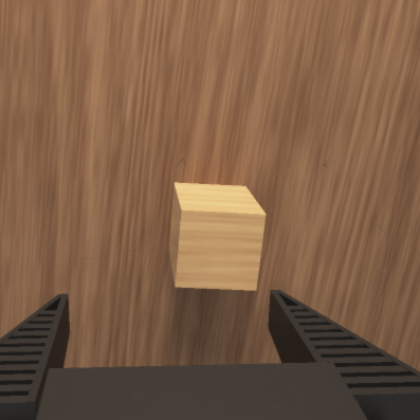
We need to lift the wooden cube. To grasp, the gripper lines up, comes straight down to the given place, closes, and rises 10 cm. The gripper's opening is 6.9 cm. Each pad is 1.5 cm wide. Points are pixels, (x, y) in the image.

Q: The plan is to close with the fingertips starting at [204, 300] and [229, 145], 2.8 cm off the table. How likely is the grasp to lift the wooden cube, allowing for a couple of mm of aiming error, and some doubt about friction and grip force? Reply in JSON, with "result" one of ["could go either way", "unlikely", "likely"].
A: {"result": "likely"}
